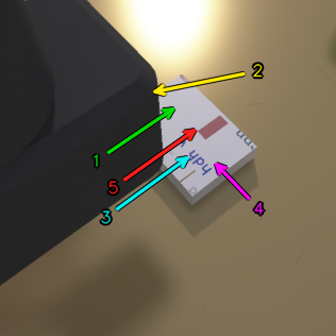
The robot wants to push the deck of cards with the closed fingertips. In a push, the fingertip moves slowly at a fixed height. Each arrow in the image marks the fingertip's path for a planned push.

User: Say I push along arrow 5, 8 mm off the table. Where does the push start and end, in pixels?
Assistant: From (124, 179) to (194, 130)

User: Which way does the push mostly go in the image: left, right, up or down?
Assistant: right

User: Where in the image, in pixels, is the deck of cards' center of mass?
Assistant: (186, 136)

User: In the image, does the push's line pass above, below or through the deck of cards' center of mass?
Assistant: Through it

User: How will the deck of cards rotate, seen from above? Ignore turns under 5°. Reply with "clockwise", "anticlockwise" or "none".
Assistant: none
